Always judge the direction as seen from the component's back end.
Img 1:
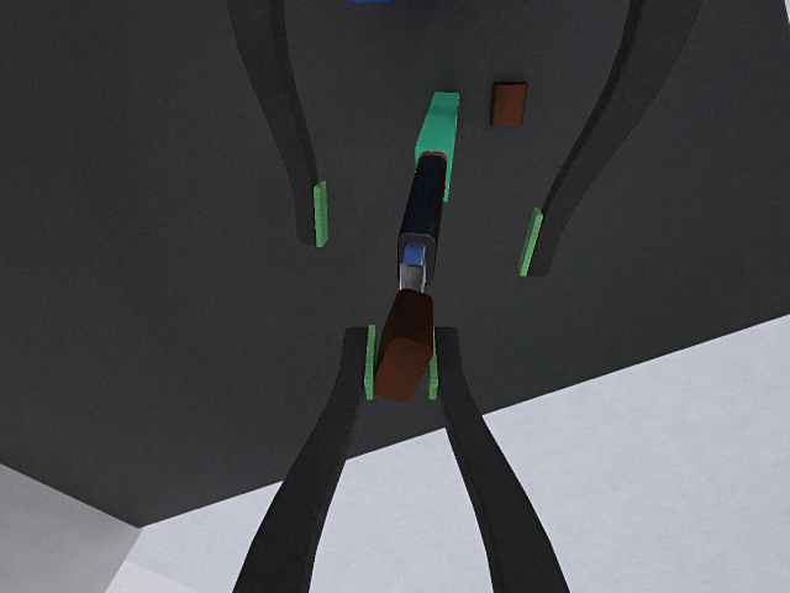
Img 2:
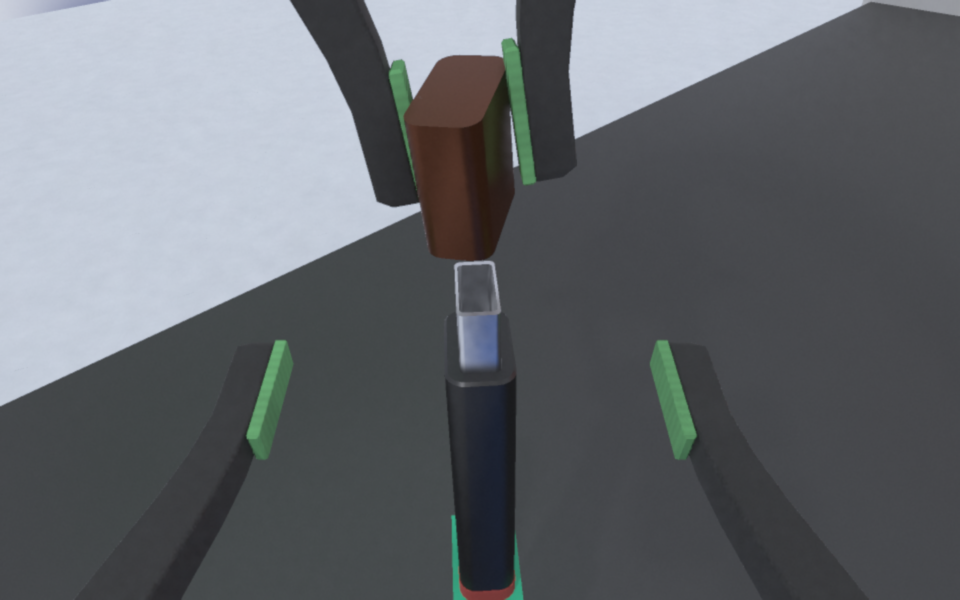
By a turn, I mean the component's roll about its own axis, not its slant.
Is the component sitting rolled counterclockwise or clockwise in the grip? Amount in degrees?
Clockwise, 19°

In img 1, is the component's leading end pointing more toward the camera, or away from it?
Away

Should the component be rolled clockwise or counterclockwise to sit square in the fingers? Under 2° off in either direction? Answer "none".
Counterclockwise
